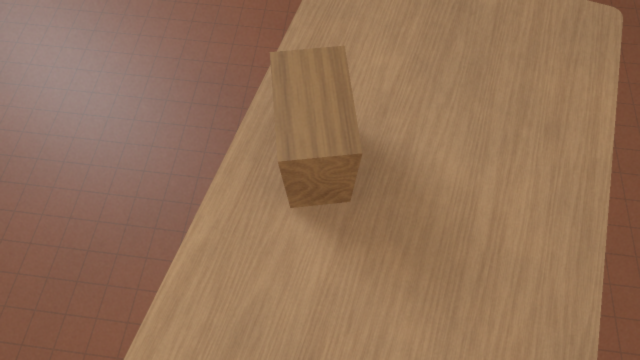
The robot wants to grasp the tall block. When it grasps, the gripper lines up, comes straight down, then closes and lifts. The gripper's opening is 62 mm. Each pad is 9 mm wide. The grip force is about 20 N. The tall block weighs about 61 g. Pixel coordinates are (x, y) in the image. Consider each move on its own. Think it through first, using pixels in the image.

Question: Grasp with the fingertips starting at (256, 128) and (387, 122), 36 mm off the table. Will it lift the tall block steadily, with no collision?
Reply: Way in: clear.
The fingers overlap it by 25 mm from their tips.
Width at the pads: 32 mm
Once gripped, the pads press on it head-on.
Weight: about 61 g
Center of mass: (314, 135), 2 mm horizontally from the middle of where it's gripped
The pads can hold that.
Answer: Yes.

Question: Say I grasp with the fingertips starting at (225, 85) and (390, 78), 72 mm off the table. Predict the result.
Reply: Way in: clear.
Between the pads: nothing. They close 11 mm short of it.
Answer: The fingers miss it, and close on air.

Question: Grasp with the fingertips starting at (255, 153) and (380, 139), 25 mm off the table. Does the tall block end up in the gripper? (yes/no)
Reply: Way in: clear.
The fingers overlap it by 36 mm from their tips.
Width at the pads: 32 mm
Once gripped, the pads press on it head-on.
Weight: about 61 g
Center of mass: (314, 135), 3 mm horizontally from the middle of where it's gripped
The pads can hold that.
Answer: yes

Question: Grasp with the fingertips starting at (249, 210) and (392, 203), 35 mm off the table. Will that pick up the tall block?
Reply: Way in: clear.
Between the pads: nothing. They close 6 mm to the side of it.
Answer: No.

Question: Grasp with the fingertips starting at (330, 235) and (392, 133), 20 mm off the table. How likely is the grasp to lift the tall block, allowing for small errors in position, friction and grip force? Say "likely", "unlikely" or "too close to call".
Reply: Way in: clear.
The fingers overlap it by 41 mm from their tips.
They meet a corner or a slope.
That's too steep for friction to hold.
Answer: unlikely

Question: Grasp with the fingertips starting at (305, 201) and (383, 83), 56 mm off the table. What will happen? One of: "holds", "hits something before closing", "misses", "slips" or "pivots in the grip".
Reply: Way in: clear.
The fingers overlap it by 5 mm from their tips.
They meet a corner or a slope.
That's too steep for friction to hold.
Answer: slips

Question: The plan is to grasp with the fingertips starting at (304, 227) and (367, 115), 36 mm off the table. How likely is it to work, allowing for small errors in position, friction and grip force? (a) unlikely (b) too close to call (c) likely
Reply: Way in: clear.
The fingers overlap it by 25 mm from their tips.
They meet a corner or a slope.
That's too steep for friction to hold.
Answer: a

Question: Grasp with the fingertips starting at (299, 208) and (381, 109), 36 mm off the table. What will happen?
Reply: Way in: clear.
The fingers overlap it by 26 mm from their tips.
They meet a corner or a slope.
That's too steep for friction to hold.
Answer: It slips out as the fingers close.
